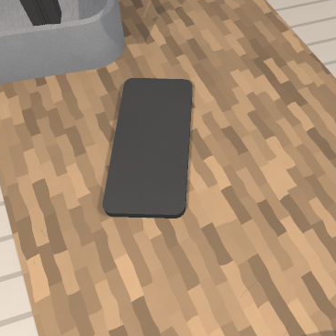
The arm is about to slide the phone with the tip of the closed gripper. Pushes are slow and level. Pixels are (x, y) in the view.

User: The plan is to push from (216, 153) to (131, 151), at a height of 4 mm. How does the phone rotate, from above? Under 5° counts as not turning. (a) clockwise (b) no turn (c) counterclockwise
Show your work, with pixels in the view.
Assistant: In the view, it goes mostly left.
The center of mass is at (152, 141).
The push's line passes below the center of mass.
Pushing left, below the center of mass, turns it clockwise.
Answer: a
